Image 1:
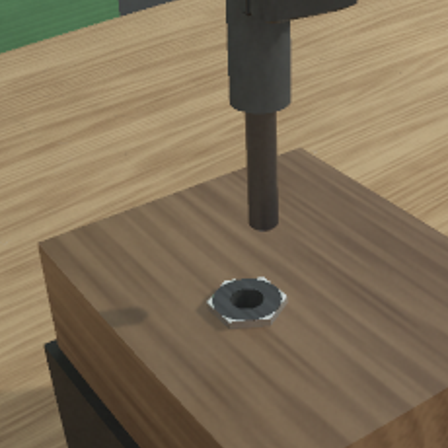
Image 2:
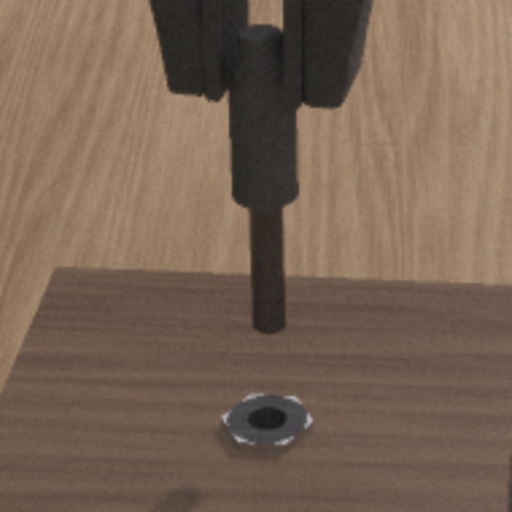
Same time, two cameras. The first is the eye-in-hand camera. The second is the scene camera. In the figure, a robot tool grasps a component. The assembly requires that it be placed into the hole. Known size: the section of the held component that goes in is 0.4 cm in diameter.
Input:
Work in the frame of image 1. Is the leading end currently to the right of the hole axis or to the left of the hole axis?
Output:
right

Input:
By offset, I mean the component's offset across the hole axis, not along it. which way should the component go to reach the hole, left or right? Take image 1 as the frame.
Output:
left

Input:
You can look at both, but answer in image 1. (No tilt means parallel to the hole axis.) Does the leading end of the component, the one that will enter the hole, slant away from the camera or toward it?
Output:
toward

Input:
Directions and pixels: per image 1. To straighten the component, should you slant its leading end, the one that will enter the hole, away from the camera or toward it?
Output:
away

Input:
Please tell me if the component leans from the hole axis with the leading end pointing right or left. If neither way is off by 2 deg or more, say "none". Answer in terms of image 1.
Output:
none

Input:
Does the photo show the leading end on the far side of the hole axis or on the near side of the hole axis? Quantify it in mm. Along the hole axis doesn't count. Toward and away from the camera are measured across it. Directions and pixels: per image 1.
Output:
far side, 1.8 mm

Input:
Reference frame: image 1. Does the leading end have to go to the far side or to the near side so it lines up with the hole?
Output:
near side
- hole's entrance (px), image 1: [247, 299]
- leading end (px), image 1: [263, 226]
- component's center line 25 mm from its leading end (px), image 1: [259, 48]
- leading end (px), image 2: [269, 328]
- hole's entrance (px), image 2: [267, 419]
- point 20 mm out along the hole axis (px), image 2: [265, 275]
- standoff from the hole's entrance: 10.6 mm
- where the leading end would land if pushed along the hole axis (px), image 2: [270, 402]
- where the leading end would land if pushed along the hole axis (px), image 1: [266, 290]

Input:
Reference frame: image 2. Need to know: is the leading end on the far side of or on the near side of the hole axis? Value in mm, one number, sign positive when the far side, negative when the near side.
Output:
3.3

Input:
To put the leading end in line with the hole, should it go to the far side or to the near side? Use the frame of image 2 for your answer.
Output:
near side
